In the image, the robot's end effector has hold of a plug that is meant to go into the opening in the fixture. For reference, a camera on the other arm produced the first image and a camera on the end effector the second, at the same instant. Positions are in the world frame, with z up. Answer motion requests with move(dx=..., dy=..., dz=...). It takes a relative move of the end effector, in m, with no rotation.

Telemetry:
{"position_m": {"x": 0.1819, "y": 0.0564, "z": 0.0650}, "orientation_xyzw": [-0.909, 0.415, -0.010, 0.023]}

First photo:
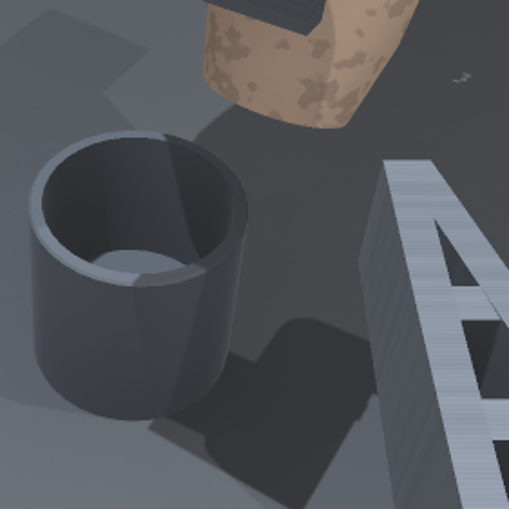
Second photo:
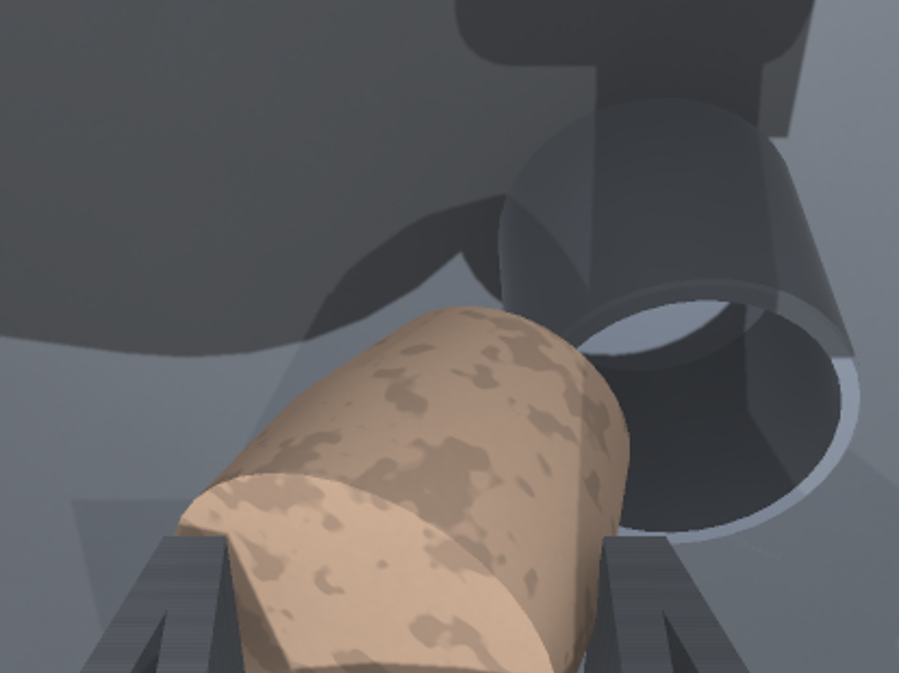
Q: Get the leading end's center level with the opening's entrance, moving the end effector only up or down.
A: move(dx=0.0000, dy=0.0000, dz=-0.0129)

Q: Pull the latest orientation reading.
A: [-0.909, 0.415, -0.010, 0.023]
